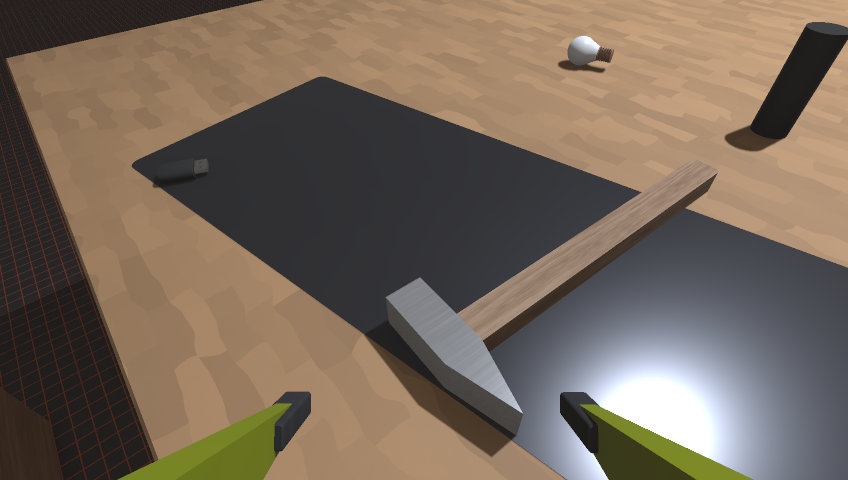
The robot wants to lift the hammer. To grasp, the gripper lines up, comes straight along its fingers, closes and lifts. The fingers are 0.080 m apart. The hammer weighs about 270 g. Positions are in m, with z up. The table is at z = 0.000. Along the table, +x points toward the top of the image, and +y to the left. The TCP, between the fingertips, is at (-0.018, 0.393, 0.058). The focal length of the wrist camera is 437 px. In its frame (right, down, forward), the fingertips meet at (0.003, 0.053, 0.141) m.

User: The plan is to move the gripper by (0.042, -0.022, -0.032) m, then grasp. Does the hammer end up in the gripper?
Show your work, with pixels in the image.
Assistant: Open fingertips: (391, 344) and (573, 344)
Their height above the table: 0.025 m
Way in: clear.
Between the pads: nothing. They close 0.003 m to the side of it.
Answer: No
